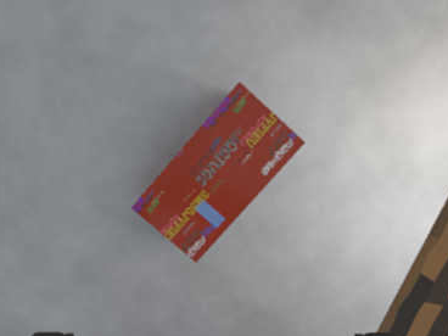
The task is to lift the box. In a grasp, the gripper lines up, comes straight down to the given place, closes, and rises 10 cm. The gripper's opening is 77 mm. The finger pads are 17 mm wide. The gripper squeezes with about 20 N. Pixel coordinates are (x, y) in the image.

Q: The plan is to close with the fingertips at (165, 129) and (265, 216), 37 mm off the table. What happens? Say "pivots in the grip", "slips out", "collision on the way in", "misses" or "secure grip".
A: secure grip
